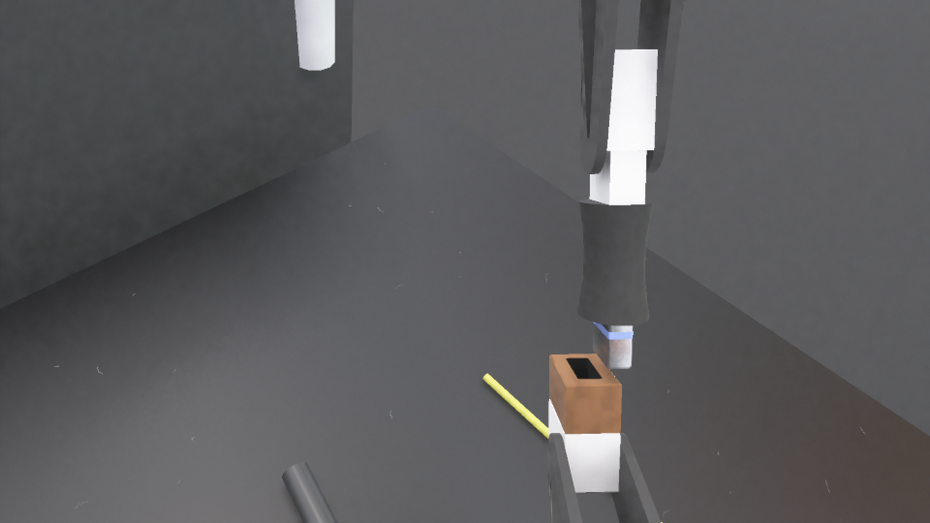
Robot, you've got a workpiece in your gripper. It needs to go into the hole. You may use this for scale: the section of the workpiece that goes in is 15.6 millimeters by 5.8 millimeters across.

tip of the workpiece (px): [611, 358]
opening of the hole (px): [583, 368]
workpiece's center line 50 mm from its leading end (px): [616, 151]
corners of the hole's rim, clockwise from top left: [565, 358], [587, 357], [602, 378], [578, 379]
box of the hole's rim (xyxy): [565, 357, 602, 379]
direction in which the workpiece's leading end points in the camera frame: [0.01, 0.99, 0.16]
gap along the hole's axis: 3.8 mm
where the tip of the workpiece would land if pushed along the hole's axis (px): [610, 373]
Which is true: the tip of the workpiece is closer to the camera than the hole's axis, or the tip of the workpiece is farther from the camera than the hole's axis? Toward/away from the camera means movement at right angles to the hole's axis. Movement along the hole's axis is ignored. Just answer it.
closer
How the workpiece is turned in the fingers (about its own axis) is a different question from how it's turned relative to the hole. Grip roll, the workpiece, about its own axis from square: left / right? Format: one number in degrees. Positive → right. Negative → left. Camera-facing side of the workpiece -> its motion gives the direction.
0
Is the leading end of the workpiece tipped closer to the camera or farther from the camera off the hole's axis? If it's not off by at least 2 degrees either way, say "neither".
neither
